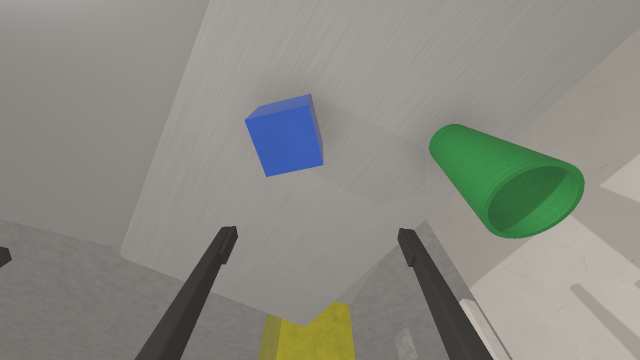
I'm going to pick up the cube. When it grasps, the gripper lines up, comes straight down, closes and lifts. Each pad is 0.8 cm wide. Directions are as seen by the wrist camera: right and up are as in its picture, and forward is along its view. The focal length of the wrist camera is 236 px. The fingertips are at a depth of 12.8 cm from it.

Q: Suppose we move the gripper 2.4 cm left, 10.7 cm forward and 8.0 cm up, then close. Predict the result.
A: It's held firmly, and lifts cleanly.

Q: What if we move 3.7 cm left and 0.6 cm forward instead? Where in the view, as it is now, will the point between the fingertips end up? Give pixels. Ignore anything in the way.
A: (253, 229)

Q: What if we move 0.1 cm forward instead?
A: (317, 231)

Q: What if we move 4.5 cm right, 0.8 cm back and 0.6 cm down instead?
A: (406, 246)

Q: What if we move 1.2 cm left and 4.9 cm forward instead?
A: (302, 217)

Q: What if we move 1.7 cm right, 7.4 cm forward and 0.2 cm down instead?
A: (338, 215)

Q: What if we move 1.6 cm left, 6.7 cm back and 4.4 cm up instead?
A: (253, 119)

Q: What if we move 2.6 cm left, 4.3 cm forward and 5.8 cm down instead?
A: (282, 300)

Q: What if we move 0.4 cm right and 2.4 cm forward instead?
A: (324, 224)
